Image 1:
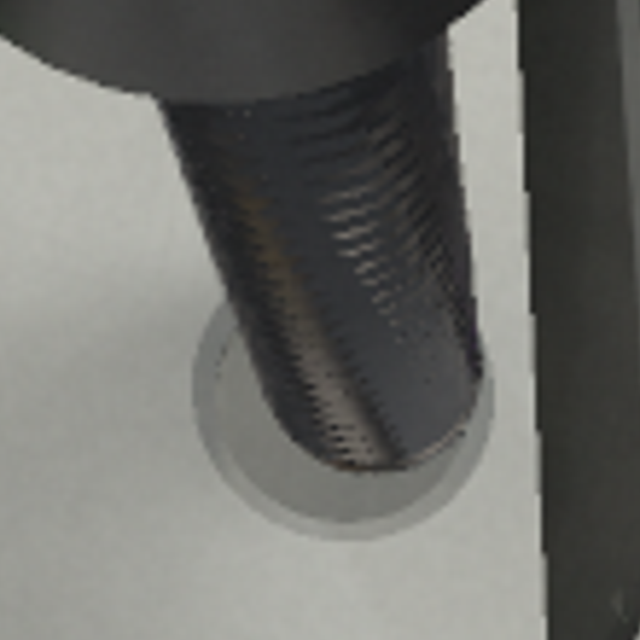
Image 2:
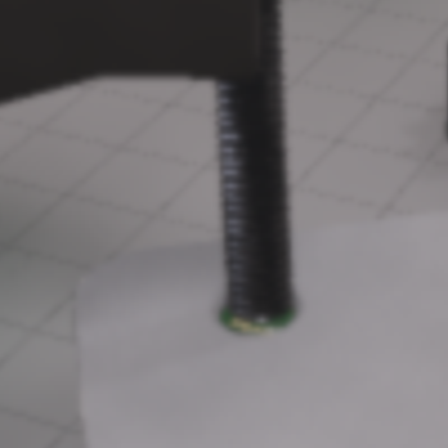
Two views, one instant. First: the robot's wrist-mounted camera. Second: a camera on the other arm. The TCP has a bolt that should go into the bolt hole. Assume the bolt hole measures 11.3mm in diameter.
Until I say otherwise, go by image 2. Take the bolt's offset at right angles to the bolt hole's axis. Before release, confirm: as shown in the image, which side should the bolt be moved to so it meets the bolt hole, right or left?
Left

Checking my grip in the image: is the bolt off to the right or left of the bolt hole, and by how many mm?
Right, 0.6 mm

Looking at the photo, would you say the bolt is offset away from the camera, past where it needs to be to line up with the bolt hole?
No

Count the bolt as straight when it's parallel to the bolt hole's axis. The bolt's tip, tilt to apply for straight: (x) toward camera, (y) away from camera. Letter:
y

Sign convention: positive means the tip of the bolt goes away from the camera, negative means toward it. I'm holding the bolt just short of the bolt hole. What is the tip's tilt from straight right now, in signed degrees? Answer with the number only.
-7.7
